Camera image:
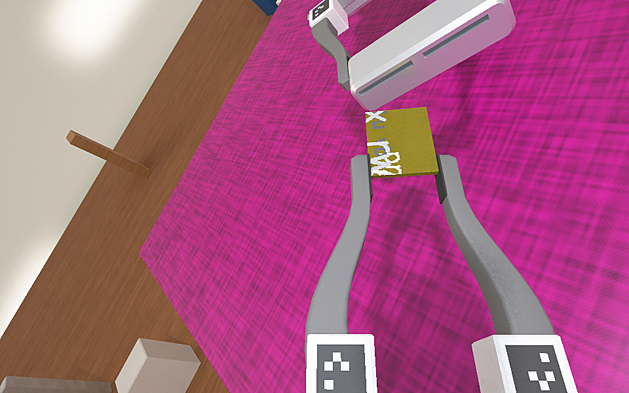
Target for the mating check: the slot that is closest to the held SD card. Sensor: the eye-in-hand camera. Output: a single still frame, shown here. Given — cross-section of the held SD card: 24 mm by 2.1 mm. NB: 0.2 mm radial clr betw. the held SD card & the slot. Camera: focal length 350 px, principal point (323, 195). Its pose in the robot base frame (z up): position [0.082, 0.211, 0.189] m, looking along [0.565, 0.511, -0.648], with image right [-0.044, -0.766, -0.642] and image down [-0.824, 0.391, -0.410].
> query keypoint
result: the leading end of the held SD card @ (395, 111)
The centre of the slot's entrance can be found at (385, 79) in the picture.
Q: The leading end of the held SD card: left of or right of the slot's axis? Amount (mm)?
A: Right, 1.4 mm

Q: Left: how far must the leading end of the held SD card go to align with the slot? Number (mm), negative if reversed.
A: 1.4

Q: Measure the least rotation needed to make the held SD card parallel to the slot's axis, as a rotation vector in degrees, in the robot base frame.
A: [0, 1, 4]

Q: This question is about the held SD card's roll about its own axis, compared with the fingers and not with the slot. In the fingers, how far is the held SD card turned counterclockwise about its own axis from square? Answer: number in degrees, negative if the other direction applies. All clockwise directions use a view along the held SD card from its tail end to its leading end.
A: 8

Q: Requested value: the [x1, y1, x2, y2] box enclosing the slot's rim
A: [358, 60, 413, 96]

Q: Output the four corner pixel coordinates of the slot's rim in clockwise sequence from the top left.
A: (358, 92), (411, 60), (413, 64), (361, 96)

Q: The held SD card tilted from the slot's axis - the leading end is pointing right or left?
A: Right

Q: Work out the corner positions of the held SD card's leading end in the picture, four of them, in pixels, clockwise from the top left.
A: (365, 111), (426, 106), (425, 110), (365, 115)

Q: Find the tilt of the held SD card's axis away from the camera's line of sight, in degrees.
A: 44 degrees

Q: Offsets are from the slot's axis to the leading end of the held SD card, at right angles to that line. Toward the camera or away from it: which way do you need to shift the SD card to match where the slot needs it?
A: Toward

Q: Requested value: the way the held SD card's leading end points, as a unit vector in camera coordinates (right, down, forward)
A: [0.02, -0.84, 0.54]

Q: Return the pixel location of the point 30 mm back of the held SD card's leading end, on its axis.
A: (402, 170)

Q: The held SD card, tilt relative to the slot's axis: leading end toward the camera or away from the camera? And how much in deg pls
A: Toward, 2 degrees

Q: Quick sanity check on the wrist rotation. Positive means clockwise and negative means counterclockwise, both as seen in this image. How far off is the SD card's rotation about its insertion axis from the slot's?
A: 29°

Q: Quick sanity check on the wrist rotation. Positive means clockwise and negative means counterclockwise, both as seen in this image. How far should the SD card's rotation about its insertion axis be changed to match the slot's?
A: -29°

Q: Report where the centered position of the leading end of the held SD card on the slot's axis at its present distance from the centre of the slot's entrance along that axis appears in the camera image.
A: (388, 97)

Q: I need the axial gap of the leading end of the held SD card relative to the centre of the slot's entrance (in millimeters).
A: 11.8 mm

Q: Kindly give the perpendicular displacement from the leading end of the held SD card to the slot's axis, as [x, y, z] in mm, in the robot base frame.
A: [0.3, -1.5, 7.5]

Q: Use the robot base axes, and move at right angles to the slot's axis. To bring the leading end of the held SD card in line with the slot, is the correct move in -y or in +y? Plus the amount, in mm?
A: -y, 1.5 mm

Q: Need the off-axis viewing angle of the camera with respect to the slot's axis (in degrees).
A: 37 degrees

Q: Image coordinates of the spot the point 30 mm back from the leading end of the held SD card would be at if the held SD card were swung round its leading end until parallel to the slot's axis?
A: (407, 167)

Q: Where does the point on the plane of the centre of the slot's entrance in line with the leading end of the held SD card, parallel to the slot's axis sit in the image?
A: (391, 92)
